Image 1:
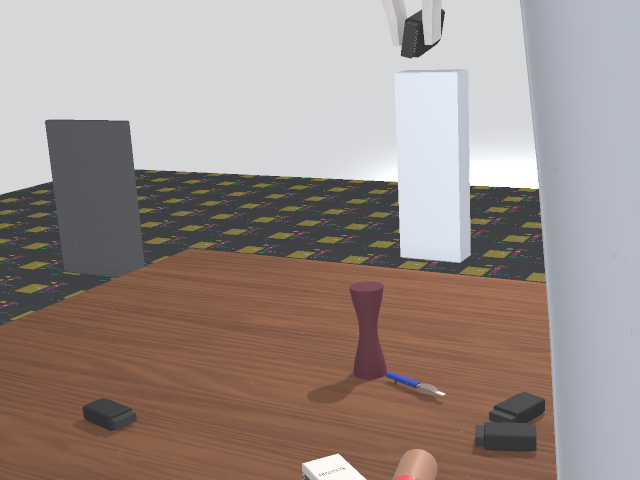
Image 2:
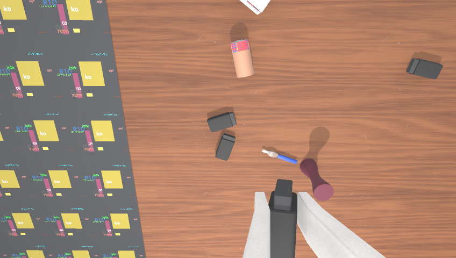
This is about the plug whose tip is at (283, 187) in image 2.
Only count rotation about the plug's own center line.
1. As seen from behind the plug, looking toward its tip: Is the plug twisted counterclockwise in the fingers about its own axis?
Yes
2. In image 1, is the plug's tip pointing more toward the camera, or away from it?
Toward
